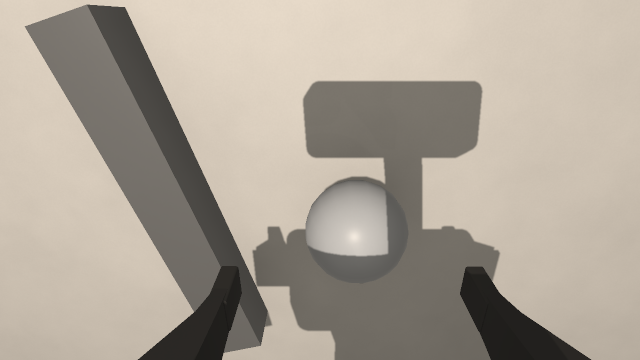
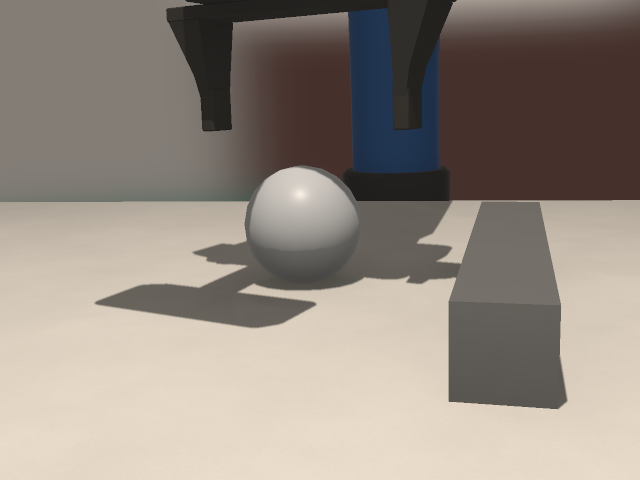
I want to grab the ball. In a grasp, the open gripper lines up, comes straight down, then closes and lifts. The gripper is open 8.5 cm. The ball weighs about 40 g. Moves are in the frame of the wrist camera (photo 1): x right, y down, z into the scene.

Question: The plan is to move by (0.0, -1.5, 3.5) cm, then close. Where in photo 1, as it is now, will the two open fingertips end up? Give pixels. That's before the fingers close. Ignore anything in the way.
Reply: (257, 227) and (431, 227)

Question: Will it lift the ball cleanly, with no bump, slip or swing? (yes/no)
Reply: yes

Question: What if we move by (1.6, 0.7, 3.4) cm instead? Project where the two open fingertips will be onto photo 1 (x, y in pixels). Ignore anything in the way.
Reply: (288, 273) and (464, 274)

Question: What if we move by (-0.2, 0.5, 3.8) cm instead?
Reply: (254, 268) and (426, 268)

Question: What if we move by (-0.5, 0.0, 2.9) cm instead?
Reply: (244, 261) and (425, 261)

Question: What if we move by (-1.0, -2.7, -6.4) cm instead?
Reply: (111, 240) and (547, 241)

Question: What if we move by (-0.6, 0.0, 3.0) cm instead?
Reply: (243, 261) and (423, 261)

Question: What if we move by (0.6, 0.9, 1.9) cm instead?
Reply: (263, 287) and (456, 287)

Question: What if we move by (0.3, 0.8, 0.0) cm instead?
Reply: (248, 299) and (469, 300)

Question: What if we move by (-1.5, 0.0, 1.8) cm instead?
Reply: (215, 266) and (409, 267)
